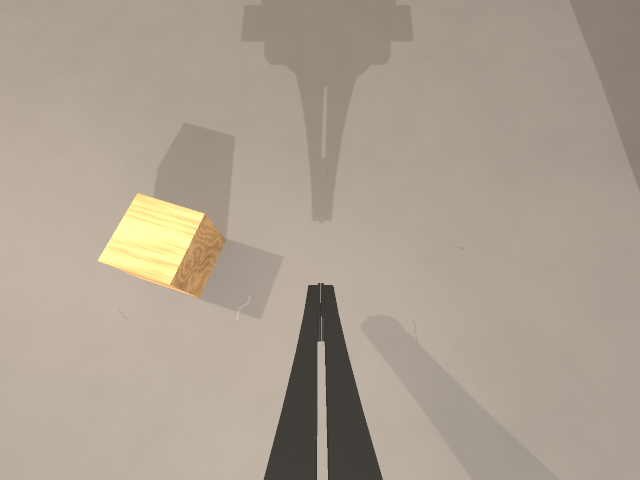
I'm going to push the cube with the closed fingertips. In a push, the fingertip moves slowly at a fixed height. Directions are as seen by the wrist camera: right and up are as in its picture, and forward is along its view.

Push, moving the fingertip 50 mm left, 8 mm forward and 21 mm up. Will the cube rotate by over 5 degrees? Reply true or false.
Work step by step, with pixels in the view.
The push goes from (320, 292) to (193, 234).
In the view, it goes mostly left.
The center of mass is at (170, 248). Projected to the push's height, it's at (159, 241).
The push's line passes above the center of mass.
Pushing left, above the center of mass, turns it counterclockwise.
Answer: true

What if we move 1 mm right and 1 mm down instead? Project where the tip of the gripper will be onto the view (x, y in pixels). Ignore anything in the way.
(322, 296)

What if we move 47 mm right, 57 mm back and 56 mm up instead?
(582, 32)

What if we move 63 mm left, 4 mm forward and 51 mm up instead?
(155, 156)

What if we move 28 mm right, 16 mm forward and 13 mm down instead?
(387, 317)
